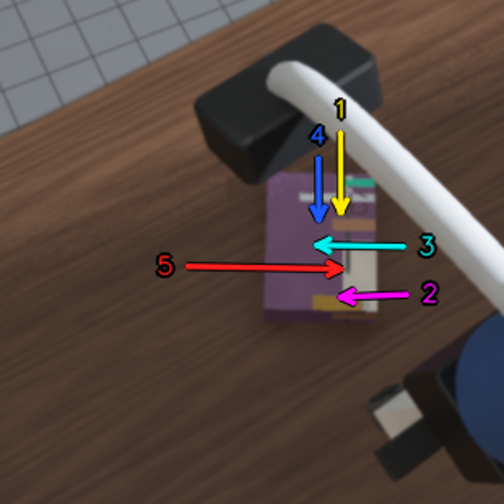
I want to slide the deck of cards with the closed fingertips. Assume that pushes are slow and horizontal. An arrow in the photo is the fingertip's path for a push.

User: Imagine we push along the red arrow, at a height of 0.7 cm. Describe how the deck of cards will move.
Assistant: It slides, and turns counterclockwise by about 45° (seen from above).
